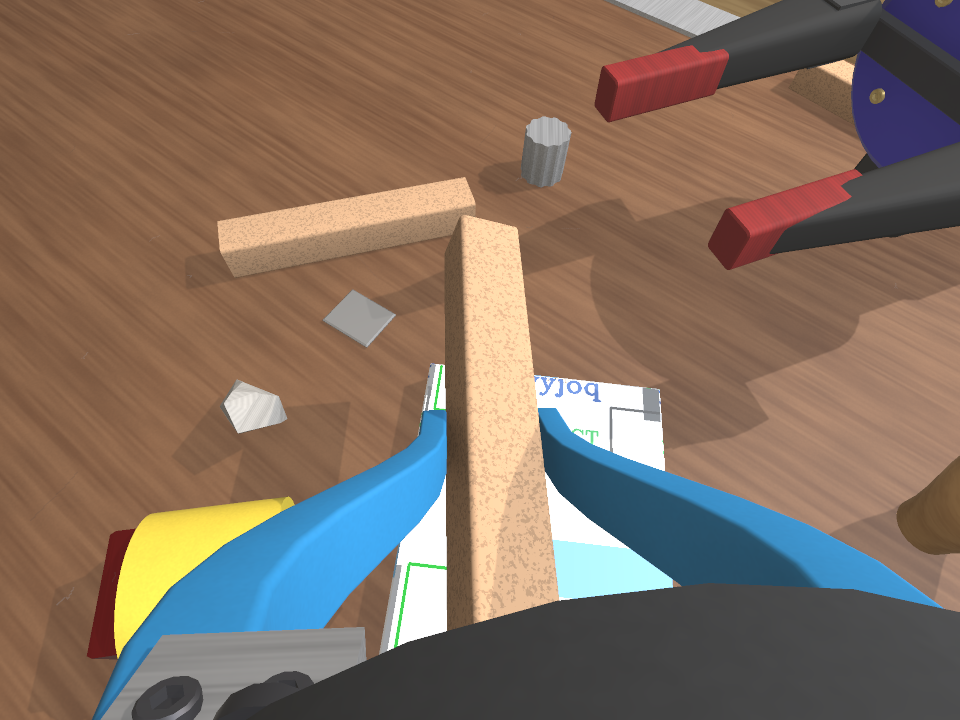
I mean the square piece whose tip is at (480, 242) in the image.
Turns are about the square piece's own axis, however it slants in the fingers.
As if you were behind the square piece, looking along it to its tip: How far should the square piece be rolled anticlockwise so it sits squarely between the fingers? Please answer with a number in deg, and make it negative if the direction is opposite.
17
